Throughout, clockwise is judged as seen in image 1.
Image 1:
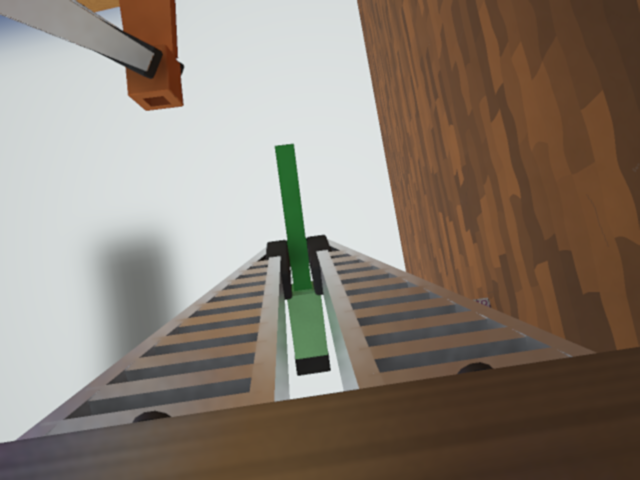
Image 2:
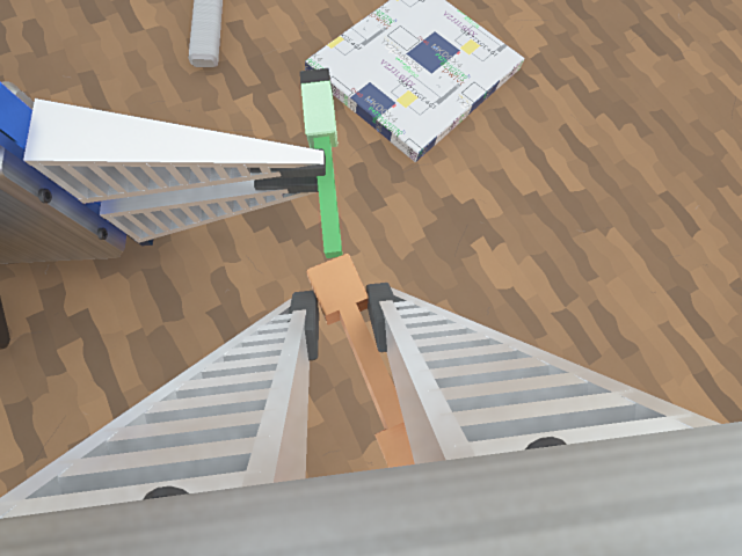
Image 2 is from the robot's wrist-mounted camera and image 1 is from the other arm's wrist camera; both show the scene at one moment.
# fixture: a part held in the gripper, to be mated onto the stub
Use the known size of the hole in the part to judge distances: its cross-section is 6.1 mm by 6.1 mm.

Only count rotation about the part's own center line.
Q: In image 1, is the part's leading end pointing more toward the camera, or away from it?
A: toward

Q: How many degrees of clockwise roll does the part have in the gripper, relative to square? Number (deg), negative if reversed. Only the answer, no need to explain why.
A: 0.0
